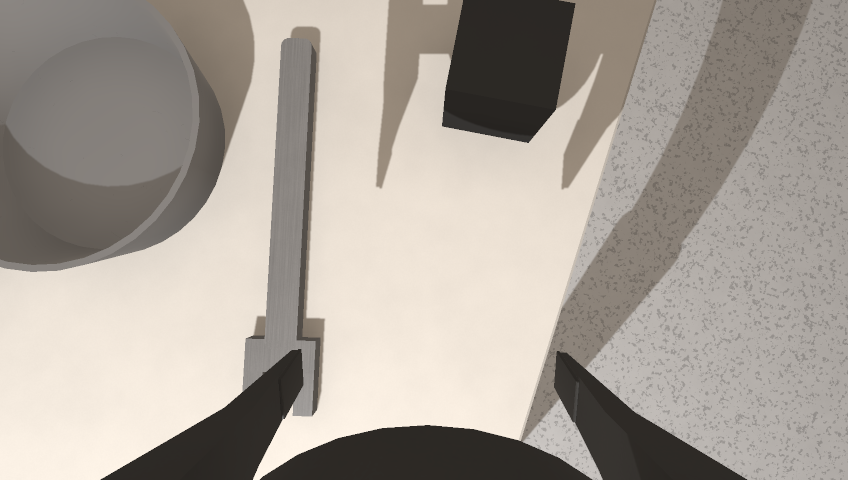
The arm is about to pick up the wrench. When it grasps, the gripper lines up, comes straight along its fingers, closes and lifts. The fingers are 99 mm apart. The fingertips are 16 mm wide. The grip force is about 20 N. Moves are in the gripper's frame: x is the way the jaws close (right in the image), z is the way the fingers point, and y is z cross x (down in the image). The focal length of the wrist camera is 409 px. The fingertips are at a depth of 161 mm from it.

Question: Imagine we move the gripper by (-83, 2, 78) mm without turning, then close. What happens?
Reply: It's held firmly, and lifts cleanly.

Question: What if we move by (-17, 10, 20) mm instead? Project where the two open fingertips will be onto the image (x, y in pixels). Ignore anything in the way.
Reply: (279, 363) and (500, 365)

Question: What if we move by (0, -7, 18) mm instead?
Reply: (314, 330) and (543, 332)

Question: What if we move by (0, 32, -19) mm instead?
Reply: (291, 475) and (565, 478)

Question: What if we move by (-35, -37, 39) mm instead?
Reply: (248, 251) and (460, 252)

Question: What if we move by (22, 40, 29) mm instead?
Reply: (370, 412) and (576, 415)

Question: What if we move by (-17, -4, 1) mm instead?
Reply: (260, 355) and (511, 357)

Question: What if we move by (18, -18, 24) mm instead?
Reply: (357, 301) and (581, 303)

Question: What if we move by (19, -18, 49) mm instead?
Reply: (368, 283) and (566, 285)
